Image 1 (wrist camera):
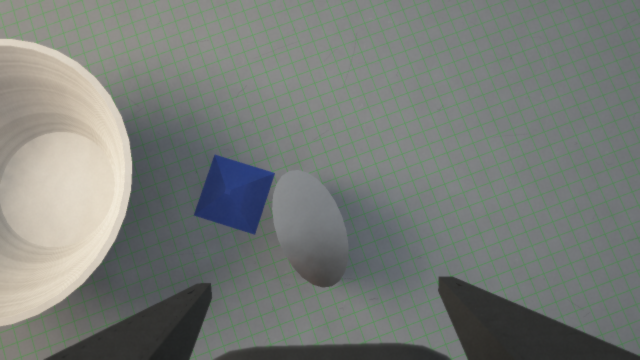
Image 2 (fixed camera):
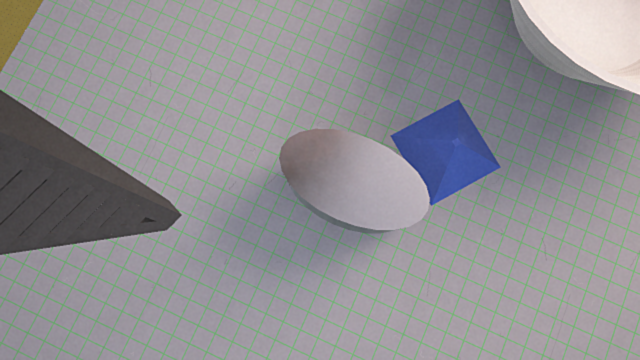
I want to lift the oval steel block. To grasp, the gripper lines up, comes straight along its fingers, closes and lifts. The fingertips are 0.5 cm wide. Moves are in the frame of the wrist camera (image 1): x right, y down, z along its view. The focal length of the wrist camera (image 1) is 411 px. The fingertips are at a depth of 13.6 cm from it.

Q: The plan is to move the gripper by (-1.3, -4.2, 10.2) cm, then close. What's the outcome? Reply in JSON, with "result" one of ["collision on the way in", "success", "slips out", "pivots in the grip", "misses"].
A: {"result": "slips out"}
